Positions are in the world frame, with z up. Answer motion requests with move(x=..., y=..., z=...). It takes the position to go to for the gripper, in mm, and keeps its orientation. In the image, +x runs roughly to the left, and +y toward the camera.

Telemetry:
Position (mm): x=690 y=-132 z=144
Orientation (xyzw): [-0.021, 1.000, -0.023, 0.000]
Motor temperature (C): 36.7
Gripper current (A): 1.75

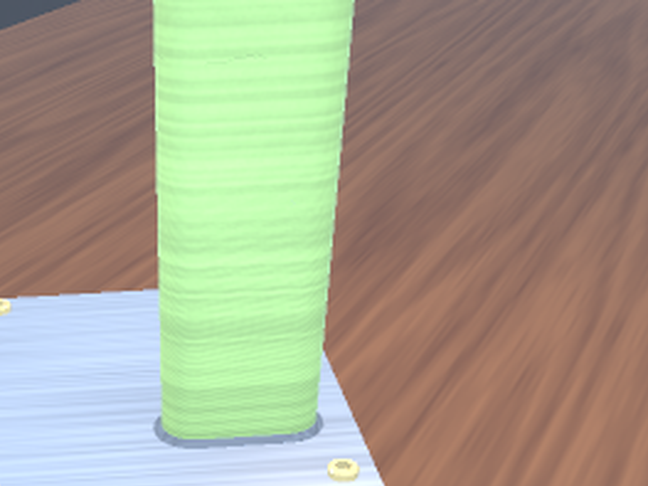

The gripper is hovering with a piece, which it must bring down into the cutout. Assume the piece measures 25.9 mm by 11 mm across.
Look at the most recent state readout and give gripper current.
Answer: 1.75 A
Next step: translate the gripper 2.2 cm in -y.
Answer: move(x=690, y=-154, z=144)
